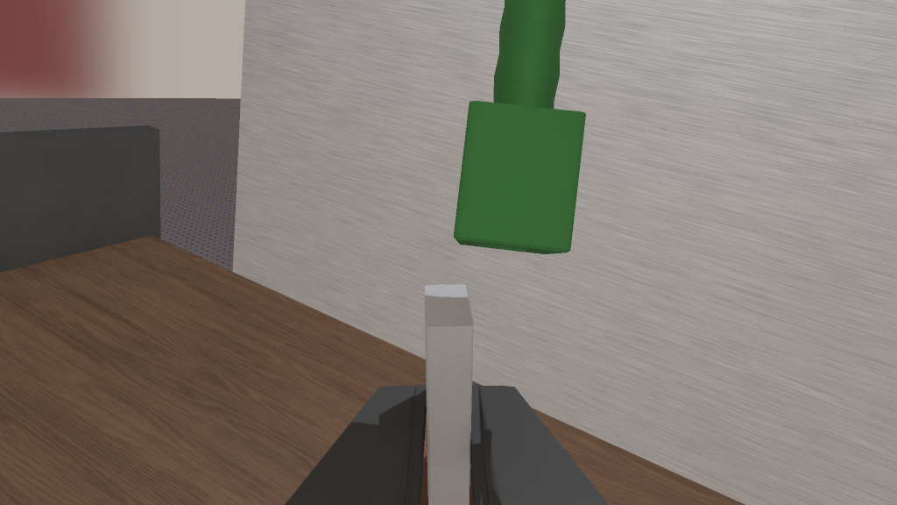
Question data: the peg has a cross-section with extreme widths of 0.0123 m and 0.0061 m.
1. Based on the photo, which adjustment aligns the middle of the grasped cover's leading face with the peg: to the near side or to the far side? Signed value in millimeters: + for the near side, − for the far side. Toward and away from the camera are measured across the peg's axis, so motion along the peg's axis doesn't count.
-3
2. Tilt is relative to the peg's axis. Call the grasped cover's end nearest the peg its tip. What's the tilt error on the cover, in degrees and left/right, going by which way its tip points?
5.3° left
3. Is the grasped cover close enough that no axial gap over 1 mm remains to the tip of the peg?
No
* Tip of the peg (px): (447, 303)
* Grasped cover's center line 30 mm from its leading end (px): (533, 8)
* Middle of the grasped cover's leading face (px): (506, 247)
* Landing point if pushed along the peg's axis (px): (502, 316)
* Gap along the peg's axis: 10 mm
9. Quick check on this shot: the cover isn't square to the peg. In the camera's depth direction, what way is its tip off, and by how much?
Toward the camera, 22.6°
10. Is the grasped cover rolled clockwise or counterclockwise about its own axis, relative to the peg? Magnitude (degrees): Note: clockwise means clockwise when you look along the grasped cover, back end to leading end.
Clockwise, 7.3°
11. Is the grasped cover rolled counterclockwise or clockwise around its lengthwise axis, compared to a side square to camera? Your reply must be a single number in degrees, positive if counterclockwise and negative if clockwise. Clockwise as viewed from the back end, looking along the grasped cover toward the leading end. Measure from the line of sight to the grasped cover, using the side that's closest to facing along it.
3.6
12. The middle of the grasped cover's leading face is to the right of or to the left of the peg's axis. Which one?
Right
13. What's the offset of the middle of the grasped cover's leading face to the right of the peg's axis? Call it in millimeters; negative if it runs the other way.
7
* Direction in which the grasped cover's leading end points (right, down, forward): [-0.12, 0.99, -0.02]
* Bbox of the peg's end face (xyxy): [424, 284, 474, 327]
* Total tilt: 23.2°
